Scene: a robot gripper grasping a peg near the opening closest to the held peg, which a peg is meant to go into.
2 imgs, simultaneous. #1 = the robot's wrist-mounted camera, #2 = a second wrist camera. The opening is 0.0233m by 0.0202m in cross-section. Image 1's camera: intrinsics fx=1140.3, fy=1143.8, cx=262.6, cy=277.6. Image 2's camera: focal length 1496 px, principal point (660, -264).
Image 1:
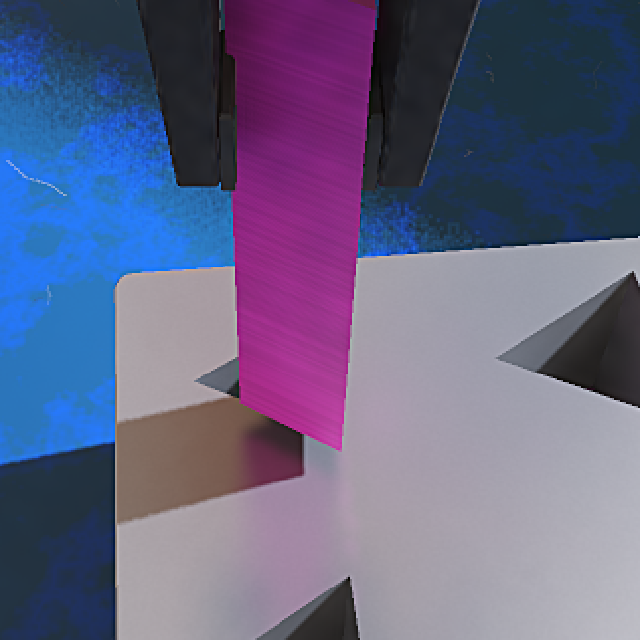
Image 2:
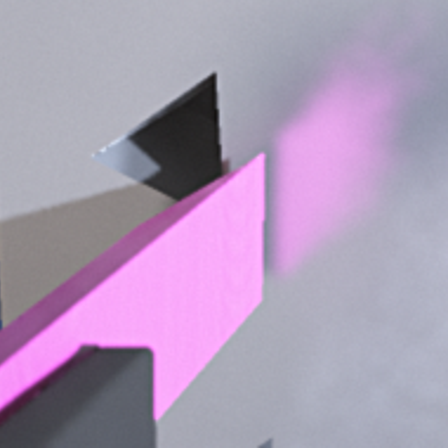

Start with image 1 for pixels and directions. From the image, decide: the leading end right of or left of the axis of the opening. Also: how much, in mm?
Right, 8.6 mm
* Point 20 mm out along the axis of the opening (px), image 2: (128, 184)
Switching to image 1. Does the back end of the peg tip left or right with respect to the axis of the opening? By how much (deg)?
0.0 degrees
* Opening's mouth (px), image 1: (261, 376)
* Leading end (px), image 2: (221, 225)
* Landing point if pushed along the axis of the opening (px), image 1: (305, 417)
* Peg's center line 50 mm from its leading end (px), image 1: (312, 217)
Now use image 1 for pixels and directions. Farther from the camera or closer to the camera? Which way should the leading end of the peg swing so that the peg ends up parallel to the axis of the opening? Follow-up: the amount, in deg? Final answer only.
0.0 degrees
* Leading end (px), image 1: (305, 403)
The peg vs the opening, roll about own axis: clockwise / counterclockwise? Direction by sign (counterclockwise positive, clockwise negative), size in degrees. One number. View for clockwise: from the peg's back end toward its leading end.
-5.1
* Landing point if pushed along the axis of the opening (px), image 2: (230, 217)
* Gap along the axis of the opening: 4.7 mm
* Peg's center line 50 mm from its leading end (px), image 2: (86, 346)
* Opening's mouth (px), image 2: (177, 151)
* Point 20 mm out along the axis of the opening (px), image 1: (260, 311)
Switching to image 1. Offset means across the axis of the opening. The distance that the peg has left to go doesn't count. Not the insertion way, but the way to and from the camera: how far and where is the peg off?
9.7 mm too close to the camera
